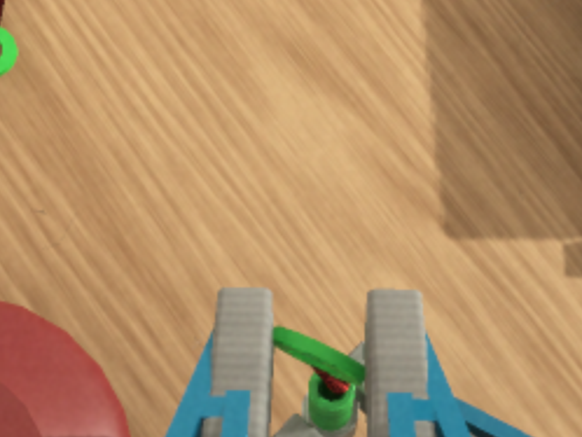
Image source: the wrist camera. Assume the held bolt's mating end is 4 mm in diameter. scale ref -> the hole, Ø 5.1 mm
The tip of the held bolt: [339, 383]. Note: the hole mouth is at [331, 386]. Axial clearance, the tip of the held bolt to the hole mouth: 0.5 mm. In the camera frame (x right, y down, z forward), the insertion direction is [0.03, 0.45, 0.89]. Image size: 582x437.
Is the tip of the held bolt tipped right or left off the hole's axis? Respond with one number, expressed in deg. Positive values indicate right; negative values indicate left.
7.7
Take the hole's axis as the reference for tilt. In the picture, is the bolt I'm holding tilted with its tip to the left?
No
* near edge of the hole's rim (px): [330, 400]
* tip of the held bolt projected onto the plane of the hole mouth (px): [339, 383]
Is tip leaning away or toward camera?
away
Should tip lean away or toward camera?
toward
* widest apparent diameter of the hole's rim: 28 px
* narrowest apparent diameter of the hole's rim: 27 px
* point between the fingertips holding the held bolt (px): [319, 320]
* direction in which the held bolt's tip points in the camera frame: [0.17, 0.34, 0.92]
